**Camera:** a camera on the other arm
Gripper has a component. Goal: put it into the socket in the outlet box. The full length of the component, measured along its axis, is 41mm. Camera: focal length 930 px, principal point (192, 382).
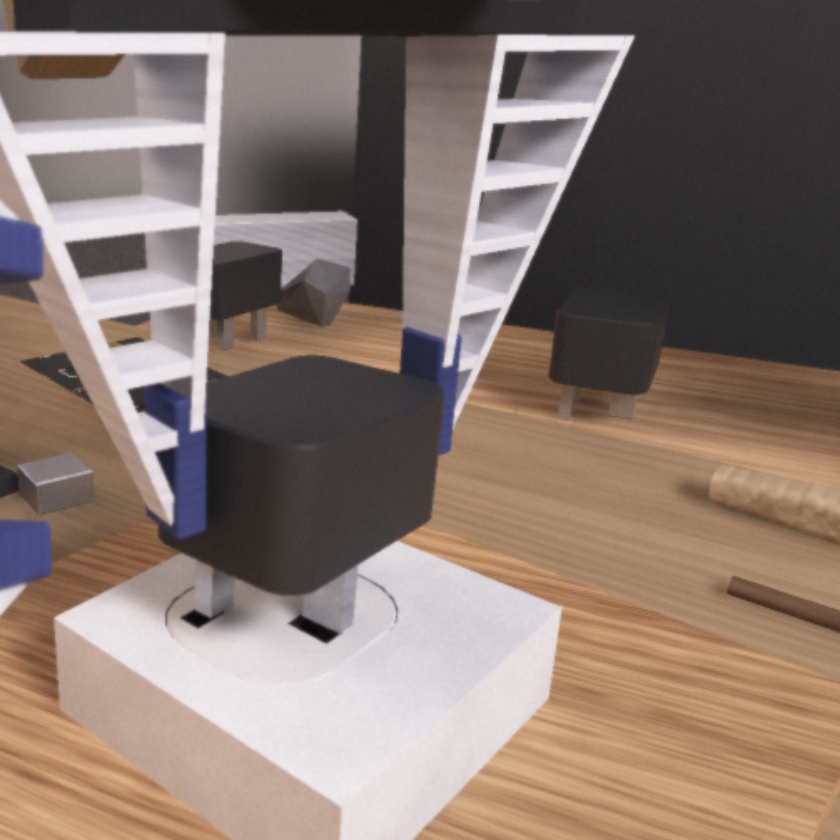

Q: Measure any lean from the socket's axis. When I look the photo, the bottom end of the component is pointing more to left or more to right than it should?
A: left
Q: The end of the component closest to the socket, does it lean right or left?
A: It leans left.
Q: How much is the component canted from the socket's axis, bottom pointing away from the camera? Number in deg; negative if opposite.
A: -3
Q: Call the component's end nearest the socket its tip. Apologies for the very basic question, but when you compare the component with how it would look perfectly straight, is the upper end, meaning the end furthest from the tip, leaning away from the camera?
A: Yes
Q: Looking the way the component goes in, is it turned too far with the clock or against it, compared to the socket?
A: Against it
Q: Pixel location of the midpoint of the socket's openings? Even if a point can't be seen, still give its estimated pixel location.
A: (282, 611)
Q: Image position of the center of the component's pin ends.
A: (293, 606)
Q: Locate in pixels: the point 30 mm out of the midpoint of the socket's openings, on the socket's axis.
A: (286, 460)
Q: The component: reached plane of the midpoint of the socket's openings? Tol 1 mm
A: yes
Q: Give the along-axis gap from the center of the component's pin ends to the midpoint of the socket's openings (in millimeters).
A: 1 mm
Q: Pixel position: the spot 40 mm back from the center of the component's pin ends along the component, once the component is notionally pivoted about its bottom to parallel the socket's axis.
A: (299, 400)
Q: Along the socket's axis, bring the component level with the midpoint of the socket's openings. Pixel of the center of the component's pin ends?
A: (293, 611)
